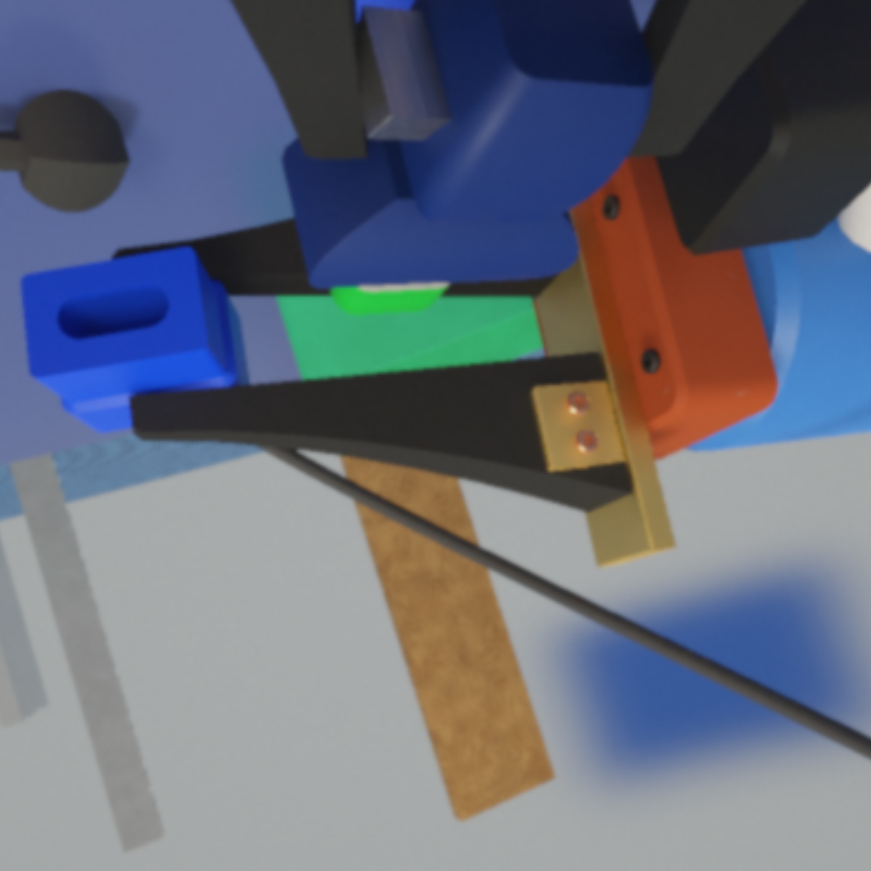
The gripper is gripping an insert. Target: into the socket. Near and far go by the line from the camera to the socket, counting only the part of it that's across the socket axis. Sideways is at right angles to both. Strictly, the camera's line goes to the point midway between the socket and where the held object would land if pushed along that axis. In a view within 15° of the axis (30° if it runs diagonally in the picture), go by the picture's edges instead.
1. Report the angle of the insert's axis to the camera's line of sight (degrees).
34.7
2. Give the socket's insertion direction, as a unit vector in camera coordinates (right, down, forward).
[0.00, 0.19, 0.98]
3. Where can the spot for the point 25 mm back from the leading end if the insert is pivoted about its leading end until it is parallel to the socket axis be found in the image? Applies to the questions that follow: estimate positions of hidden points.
(374, 206)
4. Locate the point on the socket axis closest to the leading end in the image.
(101, 298)
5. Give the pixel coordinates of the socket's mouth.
(113, 311)
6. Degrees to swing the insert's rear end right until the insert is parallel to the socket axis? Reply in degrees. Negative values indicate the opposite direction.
-20.7
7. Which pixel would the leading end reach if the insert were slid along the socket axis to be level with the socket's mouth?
(384, 305)
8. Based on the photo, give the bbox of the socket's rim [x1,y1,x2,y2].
[57, 284, 168, 339]
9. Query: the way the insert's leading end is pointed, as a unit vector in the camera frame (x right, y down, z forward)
[-0.36, 0.25, 0.90]
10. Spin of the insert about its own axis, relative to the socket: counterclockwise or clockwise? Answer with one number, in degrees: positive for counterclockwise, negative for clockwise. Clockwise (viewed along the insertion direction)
+3.3
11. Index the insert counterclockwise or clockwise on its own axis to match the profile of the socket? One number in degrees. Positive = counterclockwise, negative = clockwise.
-3.3
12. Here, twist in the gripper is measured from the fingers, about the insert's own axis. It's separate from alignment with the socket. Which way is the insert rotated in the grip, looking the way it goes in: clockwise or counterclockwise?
counterclockwise
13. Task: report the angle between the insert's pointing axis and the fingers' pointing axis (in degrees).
21.6
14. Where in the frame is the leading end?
(383, 292)
